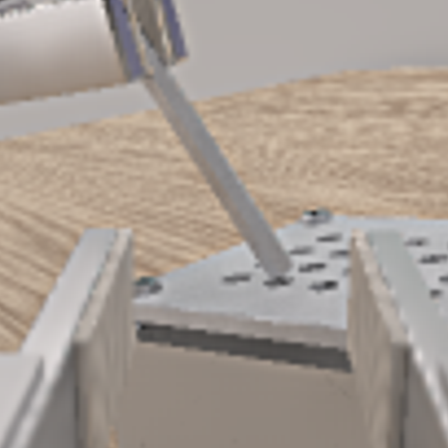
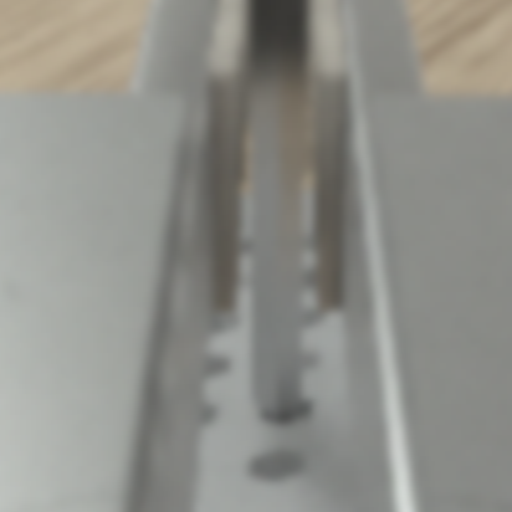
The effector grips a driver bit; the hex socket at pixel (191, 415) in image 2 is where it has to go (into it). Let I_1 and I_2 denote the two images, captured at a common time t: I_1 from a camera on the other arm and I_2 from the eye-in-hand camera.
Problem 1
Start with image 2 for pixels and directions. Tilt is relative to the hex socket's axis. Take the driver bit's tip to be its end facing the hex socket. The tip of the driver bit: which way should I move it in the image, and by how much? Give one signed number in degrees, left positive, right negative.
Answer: -4°
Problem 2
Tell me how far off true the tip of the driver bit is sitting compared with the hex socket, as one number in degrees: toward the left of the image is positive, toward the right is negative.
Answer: 4°
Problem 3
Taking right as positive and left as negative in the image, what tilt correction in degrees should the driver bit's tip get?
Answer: 4°
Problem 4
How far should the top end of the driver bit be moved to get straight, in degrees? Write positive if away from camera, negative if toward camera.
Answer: +27°
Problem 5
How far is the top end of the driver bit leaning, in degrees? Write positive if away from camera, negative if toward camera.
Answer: -27°
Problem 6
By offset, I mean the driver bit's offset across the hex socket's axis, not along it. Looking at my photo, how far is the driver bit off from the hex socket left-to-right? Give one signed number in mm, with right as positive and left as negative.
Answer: +8.3 mm
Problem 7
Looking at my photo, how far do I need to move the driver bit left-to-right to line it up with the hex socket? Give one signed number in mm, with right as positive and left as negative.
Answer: -8.3 mm
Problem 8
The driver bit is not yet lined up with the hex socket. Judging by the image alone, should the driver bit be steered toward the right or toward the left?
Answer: Toward the left
